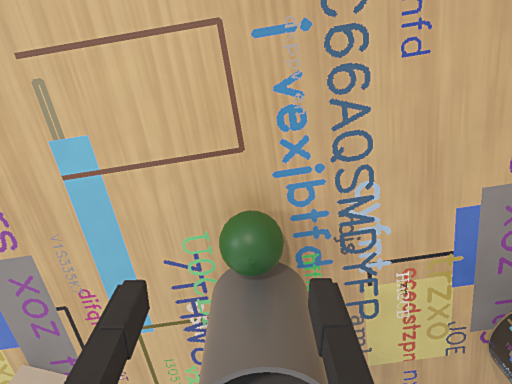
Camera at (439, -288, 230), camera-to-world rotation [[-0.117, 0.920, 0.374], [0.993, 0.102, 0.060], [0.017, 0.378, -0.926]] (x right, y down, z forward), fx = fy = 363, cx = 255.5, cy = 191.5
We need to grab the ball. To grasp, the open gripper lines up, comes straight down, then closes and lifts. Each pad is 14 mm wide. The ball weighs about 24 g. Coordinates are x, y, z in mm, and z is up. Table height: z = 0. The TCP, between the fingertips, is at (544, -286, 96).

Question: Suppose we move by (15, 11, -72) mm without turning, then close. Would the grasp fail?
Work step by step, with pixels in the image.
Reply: Open fingertips: (194, 244) and (304, 243)
Their height above the table: 24 mm
Way in: clear.
The fingers overlap it by 19 mm from their tips.
Width at the pads: 41 mm
Once gripped, the pads press on it about 10° from head-on.
Weight: about 24 g
Center of mass: (251, 242), 1 mm horizontally from the middle of where it's gripped
The pads can hold that.
Answer: No.

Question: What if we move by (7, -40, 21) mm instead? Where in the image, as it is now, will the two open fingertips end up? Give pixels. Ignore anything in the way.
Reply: (34, 333) and (215, 330)

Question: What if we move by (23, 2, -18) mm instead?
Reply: (161, 309) and (299, 307)

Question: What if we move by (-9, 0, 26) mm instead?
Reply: (130, 319) and (322, 317)

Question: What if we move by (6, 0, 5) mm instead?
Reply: (145, 312) and (308, 310)

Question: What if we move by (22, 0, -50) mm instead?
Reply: (169, 271) and (289, 270)

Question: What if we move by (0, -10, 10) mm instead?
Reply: (117, 307) and (287, 305)

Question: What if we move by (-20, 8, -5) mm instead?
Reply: (170, 251) and (332, 250)

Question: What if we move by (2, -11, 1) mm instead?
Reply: (122, 298) and (283, 296)
